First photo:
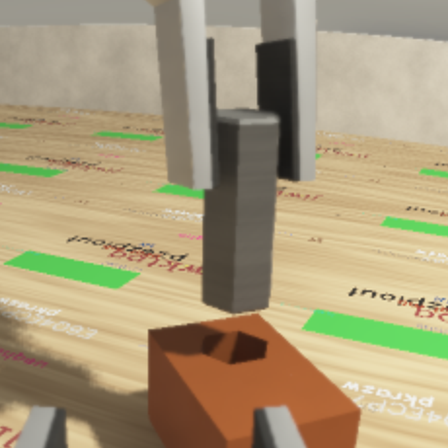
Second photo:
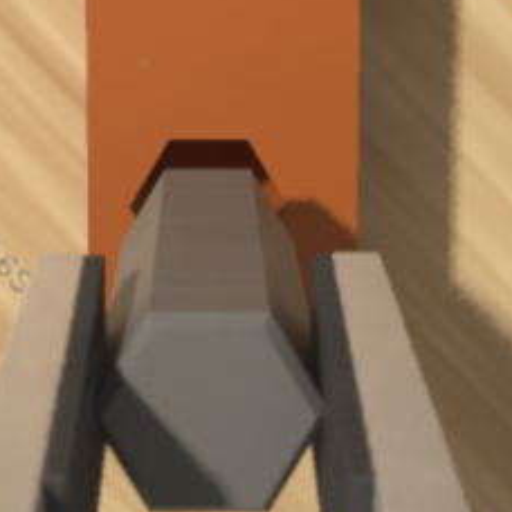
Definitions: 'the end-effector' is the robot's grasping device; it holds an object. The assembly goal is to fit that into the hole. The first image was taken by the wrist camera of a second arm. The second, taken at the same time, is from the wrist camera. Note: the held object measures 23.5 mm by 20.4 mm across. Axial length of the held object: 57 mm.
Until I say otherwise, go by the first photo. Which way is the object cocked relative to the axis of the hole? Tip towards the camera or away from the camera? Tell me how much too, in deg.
Away, 0.3 degrees
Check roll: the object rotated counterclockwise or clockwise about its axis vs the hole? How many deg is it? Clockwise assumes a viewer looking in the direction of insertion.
0.0 degrees
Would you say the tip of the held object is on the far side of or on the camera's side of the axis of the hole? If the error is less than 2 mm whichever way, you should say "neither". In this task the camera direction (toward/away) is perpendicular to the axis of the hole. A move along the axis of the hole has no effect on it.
neither
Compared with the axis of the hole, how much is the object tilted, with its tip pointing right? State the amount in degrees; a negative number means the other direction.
-0.1
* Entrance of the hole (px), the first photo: x=234, y=346
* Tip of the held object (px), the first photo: x=236, y=300
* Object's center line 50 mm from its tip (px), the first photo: x=242, y=139
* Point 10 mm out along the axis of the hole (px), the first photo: x=235, y=318
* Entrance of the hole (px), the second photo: x=208, y=206
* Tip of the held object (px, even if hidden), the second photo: x=207, y=239
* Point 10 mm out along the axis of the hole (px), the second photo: x=208, y=226
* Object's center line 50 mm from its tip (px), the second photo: x=208, y=387
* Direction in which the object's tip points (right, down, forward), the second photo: [0.00, -0.10, 0.99]
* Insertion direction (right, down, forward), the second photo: [0.00, -0.11, 0.99]
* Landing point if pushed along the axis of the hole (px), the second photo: x=207, y=207
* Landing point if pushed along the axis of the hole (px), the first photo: x=234, y=346
